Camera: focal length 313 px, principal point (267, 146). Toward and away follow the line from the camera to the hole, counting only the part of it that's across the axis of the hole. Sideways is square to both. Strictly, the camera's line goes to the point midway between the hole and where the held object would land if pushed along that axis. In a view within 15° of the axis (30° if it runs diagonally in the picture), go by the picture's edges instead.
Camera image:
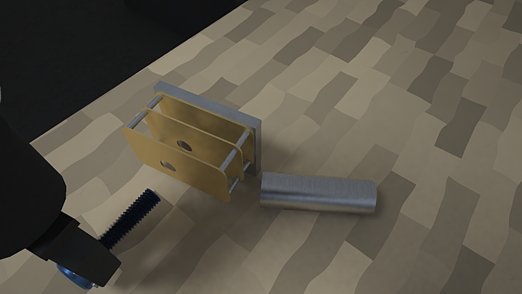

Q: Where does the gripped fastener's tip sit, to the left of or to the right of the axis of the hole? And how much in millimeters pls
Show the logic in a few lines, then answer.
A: Tip at (154, 194), hole at (168, 166)
Gap along the axis ≈ 27.4 mm
Pushed straight in, it lands at (173, 169)
Its miss has a component of 6.1 px to the right
Scale that way ≈ 1.16 px/mm
Offset = 6.1 / 1.16 = 5.3 mm
Final answer: right, 5.3 mm
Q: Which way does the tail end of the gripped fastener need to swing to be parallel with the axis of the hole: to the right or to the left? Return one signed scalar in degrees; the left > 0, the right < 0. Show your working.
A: Tip at (154, 194)
50 mm back along its center line: (105, 243)
If it were straight, that would be at (111, 248)
The difference has a component of 7.8 px to the left
At about 1.37 px/mm, that's 7.8 / 1.37 = 5.7 mm
Its tail end leans asin(5.7 / 50) = 7° that way, so its tip points to the right
Final answer: -7
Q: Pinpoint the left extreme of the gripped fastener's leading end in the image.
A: (147, 188)
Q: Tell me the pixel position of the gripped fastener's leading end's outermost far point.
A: (153, 195)
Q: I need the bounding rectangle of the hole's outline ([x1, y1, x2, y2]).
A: [160, 160, 176, 172]
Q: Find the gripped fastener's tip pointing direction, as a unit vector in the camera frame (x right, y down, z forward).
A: [0.55, -0.67, 0.50]
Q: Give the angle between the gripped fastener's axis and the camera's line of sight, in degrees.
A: 80°
